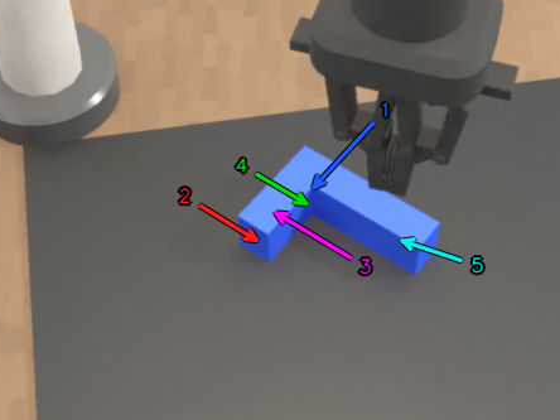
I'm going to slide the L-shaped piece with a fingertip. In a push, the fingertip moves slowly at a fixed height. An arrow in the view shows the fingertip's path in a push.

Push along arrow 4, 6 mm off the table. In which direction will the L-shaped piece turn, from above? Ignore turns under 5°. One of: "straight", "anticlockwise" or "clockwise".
straight
